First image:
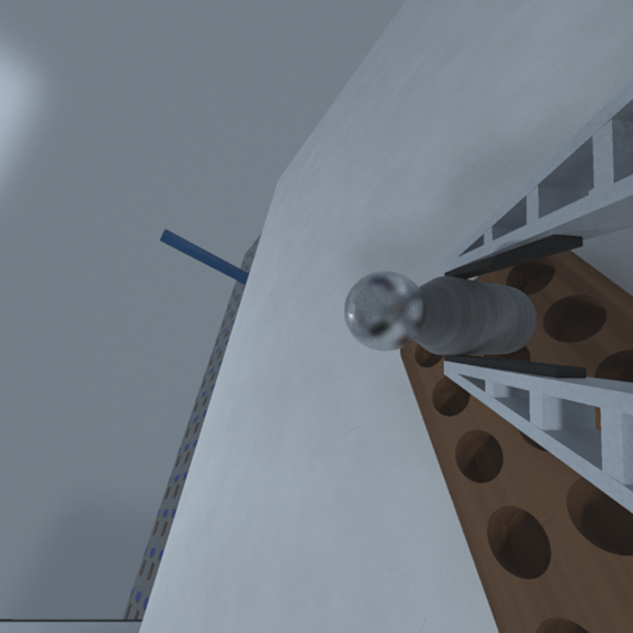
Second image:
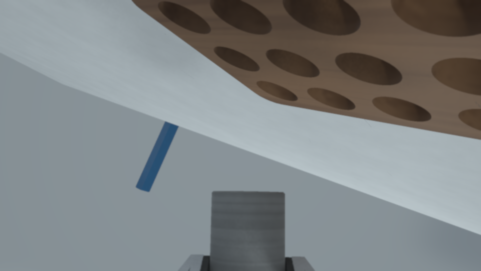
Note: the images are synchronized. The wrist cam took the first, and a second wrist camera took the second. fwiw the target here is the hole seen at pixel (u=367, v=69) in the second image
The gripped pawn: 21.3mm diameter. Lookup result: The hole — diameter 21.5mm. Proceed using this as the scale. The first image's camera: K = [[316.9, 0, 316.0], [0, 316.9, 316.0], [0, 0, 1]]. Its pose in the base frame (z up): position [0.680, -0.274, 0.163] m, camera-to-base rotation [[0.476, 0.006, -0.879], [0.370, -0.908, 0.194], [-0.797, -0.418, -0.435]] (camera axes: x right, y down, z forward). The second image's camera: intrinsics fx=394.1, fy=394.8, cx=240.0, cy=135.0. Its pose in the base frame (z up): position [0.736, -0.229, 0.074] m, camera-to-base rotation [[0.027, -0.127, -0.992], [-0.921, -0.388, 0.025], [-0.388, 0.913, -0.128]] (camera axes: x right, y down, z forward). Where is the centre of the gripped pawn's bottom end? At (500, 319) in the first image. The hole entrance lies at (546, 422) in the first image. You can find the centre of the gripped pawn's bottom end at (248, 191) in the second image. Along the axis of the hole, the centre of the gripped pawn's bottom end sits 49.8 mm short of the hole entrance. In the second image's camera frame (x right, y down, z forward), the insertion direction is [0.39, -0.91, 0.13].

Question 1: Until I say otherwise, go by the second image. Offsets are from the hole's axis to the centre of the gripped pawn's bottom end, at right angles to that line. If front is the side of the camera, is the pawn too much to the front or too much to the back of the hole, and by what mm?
Too much to the front, 7.1 mm.
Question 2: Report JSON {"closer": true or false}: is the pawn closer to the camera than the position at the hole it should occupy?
{"closer": true}
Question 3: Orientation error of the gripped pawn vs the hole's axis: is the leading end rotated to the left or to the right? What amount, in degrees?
22° left
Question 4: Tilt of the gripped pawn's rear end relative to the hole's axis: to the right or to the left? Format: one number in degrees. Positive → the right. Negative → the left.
22
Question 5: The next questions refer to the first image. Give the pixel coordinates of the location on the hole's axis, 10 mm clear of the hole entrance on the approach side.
(533, 414)
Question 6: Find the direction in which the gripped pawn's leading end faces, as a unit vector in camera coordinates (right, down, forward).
[0.87, 0.05, 0.50]
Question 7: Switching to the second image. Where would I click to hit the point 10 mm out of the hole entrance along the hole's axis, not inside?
(356, 98)
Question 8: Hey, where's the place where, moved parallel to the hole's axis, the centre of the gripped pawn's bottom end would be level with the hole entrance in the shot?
(310, 40)
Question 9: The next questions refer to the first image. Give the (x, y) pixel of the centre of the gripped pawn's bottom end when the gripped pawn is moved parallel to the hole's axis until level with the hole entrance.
(571, 373)
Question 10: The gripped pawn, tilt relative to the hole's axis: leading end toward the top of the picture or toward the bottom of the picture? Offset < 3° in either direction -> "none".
up
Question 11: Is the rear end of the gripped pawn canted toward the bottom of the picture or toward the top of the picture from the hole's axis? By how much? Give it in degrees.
18° down
